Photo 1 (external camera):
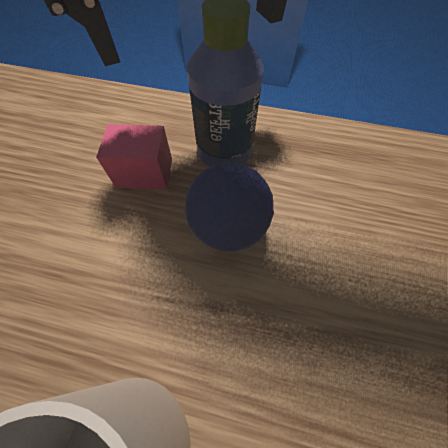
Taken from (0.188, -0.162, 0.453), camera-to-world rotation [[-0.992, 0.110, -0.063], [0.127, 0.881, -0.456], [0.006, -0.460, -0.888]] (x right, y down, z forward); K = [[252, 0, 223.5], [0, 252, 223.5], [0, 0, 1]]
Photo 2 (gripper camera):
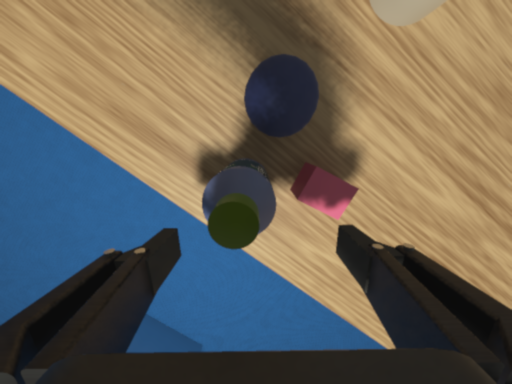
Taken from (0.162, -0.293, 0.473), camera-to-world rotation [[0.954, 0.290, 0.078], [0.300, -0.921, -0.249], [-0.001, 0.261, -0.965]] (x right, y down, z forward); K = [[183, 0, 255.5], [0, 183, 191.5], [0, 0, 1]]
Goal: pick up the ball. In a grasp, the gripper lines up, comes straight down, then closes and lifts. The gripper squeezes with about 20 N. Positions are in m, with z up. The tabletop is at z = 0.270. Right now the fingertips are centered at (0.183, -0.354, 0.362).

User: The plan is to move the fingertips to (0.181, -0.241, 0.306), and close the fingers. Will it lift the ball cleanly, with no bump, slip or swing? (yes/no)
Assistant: yes

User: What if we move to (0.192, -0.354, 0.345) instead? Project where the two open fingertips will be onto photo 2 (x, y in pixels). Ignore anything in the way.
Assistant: (200, 234) and (339, 231)

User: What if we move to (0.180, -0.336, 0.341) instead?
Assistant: (192, 207) and (331, 204)

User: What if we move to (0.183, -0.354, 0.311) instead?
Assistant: (201, 213) and (313, 211)

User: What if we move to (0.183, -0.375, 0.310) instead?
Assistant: (196, 232) and (305, 230)

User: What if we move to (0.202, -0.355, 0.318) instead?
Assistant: (219, 224) and (335, 222)

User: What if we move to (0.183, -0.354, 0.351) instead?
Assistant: (185, 234) and (330, 231)

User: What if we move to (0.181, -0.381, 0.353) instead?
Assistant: (174, 265) and (314, 262)

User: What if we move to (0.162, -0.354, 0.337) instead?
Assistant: (166, 219) and (299, 216)
